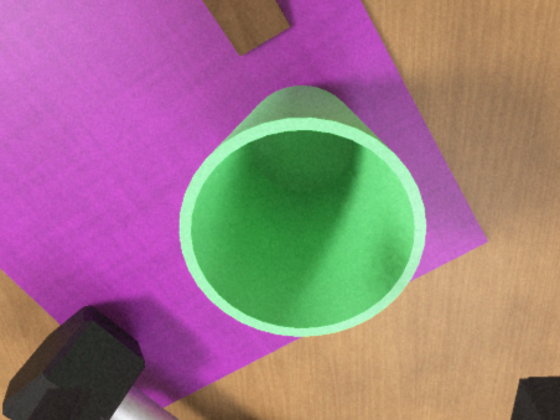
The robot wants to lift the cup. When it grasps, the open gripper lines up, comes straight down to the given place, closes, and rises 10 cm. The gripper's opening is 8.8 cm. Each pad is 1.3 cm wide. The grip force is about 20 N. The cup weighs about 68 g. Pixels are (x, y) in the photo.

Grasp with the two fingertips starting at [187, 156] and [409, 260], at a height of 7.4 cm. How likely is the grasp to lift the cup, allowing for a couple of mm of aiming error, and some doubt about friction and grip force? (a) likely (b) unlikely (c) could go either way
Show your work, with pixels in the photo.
Way in: clear.
The fingers overlap it by 2.3 cm from their tips.
Width at the pads: 7.5 cm
Once gripped, the pads press on it about 5° from head-on.
Weight: about 68 g
Center of mass: [302, 178], 0.3 cm horizontally from the middle of where it's gripped
The pads can hold that.
Answer: a
